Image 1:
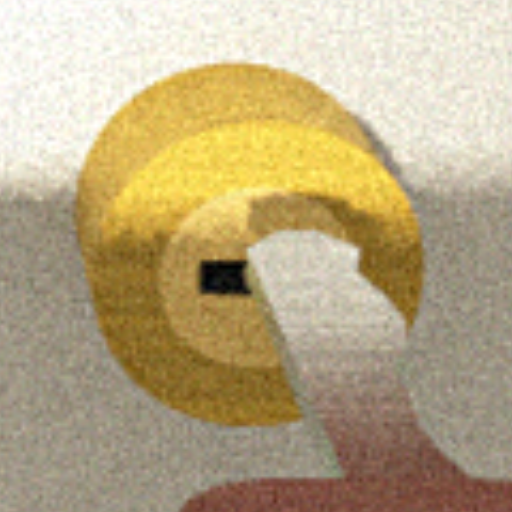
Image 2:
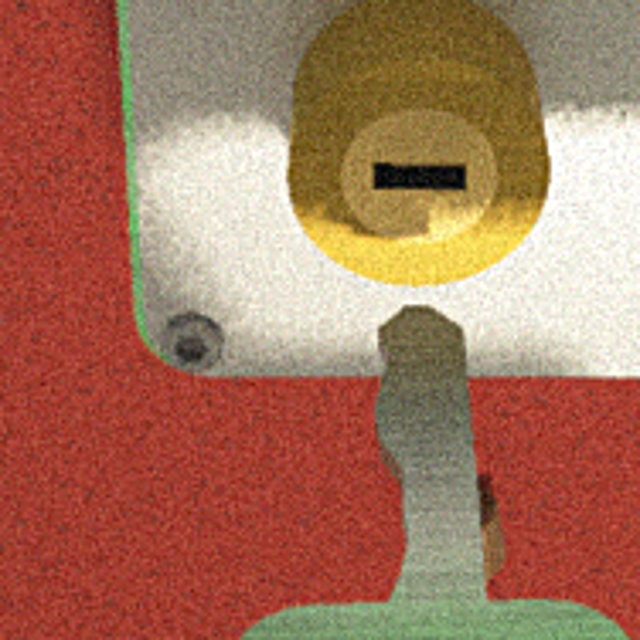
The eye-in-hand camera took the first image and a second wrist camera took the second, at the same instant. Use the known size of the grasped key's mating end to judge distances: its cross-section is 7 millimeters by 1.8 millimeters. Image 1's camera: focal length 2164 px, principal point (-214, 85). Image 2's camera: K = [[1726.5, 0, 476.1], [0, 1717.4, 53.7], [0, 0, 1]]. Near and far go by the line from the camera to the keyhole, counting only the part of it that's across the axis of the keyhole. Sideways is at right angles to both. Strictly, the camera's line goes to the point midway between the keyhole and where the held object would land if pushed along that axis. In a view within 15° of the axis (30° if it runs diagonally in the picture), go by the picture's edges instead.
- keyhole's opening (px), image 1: (257, 277)
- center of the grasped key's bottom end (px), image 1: (296, 244)
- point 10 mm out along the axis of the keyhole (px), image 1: (283, 340)
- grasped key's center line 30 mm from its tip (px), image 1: (409, 477)
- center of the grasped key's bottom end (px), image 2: (417, 314)
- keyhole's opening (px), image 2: (419, 176)
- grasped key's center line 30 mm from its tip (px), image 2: (429, 587)
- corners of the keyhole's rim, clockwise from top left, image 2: (373, 162), (466, 163), (465, 190), (372, 189)
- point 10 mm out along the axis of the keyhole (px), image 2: (422, 241)
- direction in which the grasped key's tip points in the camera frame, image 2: [-0.06, -0.44, 0.89]
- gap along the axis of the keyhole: 10 mm
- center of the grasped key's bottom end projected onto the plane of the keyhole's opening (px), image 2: (414, 243)
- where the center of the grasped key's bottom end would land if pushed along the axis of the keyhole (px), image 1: (267, 185)

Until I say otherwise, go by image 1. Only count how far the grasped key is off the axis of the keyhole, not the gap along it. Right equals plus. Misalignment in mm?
3 mm

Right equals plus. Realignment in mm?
-3 mm

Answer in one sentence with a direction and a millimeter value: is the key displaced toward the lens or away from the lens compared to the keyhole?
It is displaced 6 mm toward the lens.
